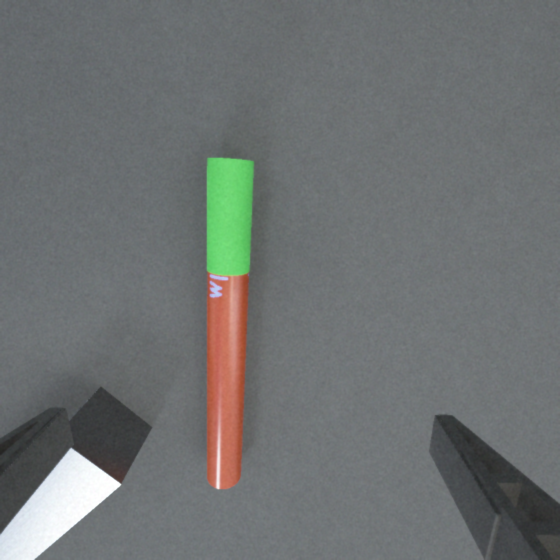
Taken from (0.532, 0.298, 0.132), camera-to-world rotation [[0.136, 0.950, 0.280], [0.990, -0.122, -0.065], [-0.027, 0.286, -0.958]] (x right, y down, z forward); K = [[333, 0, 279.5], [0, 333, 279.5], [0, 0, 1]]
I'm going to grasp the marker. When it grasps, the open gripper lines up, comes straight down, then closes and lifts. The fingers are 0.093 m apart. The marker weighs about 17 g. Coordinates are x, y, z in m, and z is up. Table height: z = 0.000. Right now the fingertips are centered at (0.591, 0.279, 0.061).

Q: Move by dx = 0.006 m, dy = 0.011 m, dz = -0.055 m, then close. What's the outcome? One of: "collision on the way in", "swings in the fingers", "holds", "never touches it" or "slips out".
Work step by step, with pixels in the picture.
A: Open fingertips: (181, 342) and (403, 345)
Their height above the table: 0.006 m
Way in: clear.
The fingers overlap it by 0.011 m from their tips.
Width at the pads: 0.016 m
Once gripped, the pads press on it head-on.
Weight: about 17 g
Center of mass: (227, 339), 0.003 m horizontally from the middle of where it's gripped
The pads can hold that.
Answer: holds

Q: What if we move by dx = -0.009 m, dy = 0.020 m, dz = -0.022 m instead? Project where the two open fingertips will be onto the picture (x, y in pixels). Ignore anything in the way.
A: (166, 347) and (468, 351)

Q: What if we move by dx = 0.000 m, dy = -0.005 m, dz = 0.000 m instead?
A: (52, 428) and (410, 435)

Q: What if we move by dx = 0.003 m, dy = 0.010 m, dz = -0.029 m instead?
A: (153, 372) and (426, 376)

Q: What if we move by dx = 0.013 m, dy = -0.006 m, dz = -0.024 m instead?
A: (110, 409) and (383, 414)

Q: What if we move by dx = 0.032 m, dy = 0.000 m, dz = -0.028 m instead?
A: (146, 443) and (400, 448)
